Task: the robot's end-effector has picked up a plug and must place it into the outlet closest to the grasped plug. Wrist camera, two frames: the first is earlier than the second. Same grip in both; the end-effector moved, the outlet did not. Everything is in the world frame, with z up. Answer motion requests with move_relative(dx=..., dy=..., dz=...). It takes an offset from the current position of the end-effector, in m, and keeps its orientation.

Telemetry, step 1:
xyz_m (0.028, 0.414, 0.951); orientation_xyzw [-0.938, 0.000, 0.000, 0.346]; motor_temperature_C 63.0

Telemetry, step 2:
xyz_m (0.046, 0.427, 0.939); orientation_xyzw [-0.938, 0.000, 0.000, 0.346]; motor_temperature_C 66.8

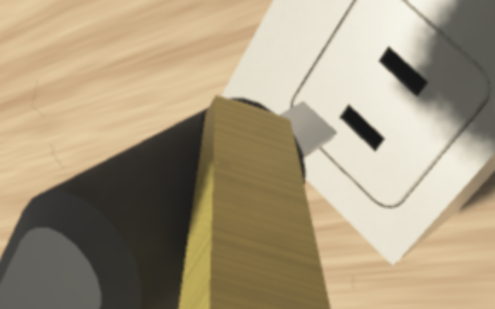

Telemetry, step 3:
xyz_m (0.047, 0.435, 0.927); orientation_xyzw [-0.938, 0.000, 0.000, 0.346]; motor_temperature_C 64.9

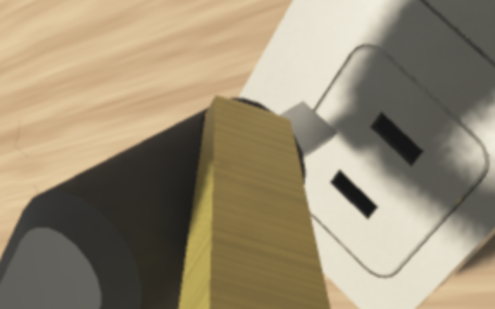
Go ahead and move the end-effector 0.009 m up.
move_relative(dx=0.000, dy=0.000, dz=0.009)
